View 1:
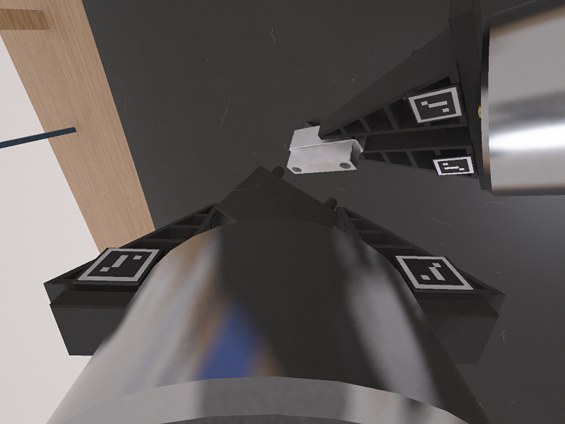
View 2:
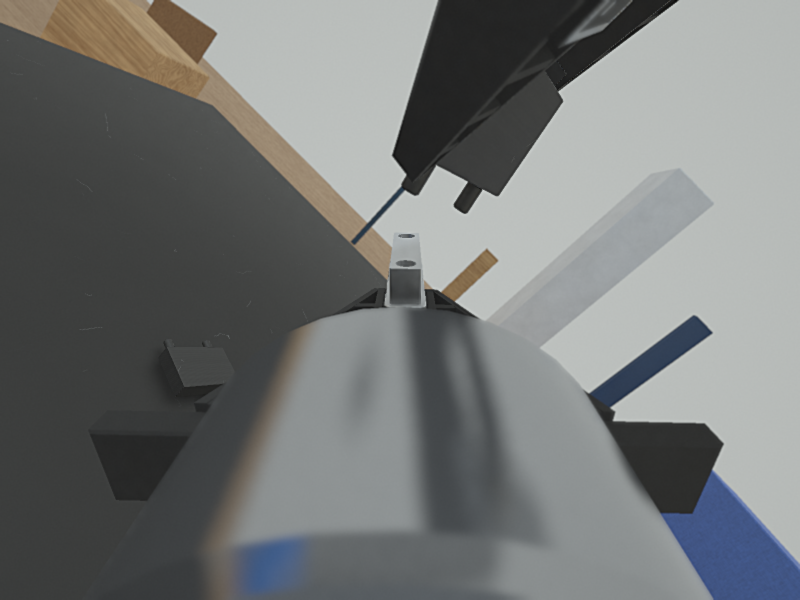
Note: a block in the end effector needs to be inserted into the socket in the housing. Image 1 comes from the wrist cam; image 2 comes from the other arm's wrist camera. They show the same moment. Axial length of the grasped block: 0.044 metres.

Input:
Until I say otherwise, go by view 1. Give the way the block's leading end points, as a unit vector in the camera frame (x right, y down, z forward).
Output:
[0.51, -0.61, 0.61]

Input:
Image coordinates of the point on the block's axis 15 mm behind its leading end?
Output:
(291, 202)

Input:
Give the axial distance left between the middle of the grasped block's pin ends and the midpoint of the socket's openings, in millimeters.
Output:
15.2

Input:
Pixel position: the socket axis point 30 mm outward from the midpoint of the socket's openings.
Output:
(306, 219)

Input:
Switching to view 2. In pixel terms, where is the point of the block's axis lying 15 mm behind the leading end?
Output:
(464, 157)

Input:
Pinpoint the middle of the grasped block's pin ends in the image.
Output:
(436, 201)

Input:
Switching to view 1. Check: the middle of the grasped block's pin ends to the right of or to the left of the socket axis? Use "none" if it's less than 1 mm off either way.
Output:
left

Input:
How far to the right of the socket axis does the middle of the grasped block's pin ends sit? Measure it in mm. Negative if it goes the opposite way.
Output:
-4.5

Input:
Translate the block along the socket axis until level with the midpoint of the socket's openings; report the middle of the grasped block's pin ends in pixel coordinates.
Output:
(313, 159)

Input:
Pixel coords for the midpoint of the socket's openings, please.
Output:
(319, 167)

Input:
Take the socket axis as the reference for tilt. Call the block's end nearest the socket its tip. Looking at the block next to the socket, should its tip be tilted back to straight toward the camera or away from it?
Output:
Its tip should be tilted back toward the camera.

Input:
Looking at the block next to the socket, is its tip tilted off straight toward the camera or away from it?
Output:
Its tip is tilted off away from the camera.

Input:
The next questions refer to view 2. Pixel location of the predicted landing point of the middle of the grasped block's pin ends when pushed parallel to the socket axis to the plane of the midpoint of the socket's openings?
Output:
(434, 249)

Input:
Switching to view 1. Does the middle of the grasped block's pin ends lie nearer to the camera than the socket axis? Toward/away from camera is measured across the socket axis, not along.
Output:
yes

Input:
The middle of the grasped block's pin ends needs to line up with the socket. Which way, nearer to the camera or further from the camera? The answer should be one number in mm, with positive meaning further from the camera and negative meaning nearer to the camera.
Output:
7.9

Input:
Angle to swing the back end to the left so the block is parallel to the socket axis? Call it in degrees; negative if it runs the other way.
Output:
-17.0

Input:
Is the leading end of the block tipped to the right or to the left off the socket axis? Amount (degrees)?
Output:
17.0° right

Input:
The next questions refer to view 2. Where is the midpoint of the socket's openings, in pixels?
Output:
(406, 248)

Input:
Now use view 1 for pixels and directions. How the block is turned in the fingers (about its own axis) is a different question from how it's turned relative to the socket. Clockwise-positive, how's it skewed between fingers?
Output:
+12.7°

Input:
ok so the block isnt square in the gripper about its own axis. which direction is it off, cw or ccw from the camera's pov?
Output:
cw

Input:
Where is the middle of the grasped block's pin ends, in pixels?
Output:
(306, 185)

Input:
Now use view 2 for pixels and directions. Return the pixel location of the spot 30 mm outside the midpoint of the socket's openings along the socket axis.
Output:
(407, 149)

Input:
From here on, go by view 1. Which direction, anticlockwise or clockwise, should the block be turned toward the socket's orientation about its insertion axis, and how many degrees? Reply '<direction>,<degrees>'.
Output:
anticlockwise,40.0

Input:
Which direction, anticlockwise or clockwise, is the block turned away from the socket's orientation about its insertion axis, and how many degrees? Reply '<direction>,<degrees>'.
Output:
clockwise,40.0
